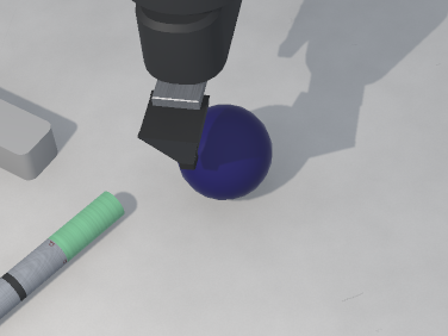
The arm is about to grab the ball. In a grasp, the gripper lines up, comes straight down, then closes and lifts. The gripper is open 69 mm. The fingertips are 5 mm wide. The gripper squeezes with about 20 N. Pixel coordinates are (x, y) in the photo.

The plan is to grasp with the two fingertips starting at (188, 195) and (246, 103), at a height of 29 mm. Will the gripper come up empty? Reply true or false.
false
